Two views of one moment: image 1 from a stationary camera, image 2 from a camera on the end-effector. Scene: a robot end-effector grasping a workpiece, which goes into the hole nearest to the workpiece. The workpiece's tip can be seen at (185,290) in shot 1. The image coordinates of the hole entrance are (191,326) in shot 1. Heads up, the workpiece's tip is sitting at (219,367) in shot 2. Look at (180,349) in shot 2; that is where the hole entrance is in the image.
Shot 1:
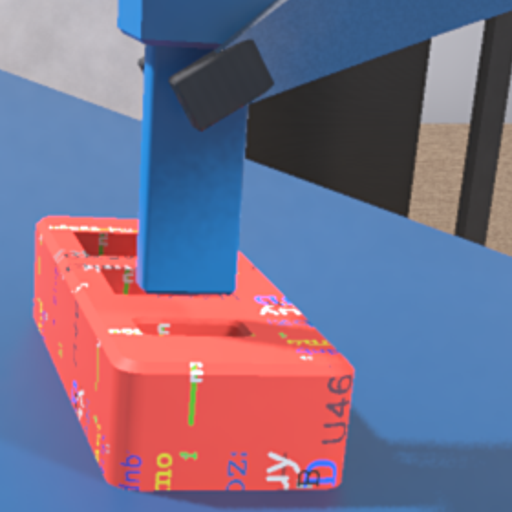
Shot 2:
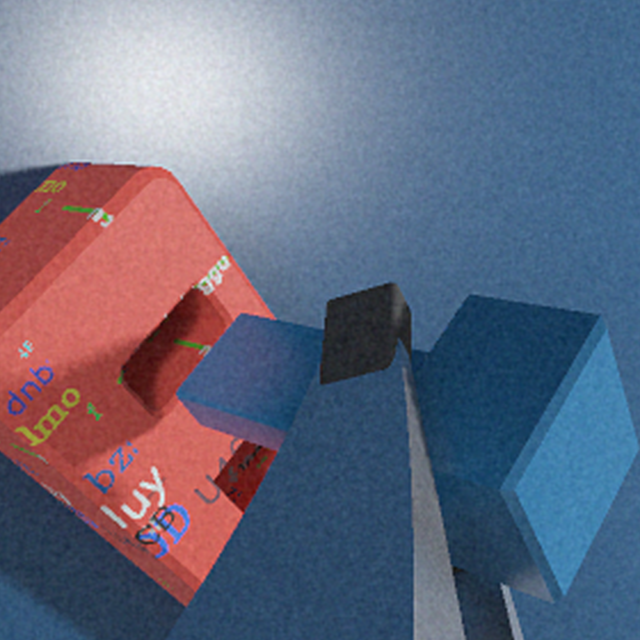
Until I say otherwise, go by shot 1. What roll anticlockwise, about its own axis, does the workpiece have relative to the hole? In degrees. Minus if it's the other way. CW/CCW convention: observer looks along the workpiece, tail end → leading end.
-1
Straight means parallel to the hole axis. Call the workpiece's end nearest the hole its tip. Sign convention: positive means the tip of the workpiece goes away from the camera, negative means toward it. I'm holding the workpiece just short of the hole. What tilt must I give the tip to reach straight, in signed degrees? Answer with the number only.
2
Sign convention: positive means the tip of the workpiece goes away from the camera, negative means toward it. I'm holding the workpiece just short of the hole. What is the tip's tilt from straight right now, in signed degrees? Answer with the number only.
-2
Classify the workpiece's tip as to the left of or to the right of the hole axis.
Left
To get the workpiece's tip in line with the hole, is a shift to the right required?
Yes
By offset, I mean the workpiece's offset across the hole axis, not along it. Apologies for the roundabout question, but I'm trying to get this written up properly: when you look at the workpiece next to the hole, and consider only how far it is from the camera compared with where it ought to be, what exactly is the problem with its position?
It's too far from the camera
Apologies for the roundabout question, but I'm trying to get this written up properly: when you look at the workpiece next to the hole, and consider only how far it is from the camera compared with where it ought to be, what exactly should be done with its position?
Move it closer to the camera
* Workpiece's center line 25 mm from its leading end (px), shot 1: (192,155)
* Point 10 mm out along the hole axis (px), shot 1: (195,274)
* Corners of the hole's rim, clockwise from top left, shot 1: (135,317), (236,320), (249,335), (145,333)
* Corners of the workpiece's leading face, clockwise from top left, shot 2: (238,316), (258,345), (200,419), (176,391)
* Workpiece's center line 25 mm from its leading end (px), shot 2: (335,399)
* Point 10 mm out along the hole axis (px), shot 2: (220,359)
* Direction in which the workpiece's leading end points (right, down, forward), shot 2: [-0.79, -0.21, 0.57]
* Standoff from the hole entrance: 5.9 mm
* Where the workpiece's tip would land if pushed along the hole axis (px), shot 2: (196,361)
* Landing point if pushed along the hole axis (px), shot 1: (183,321)
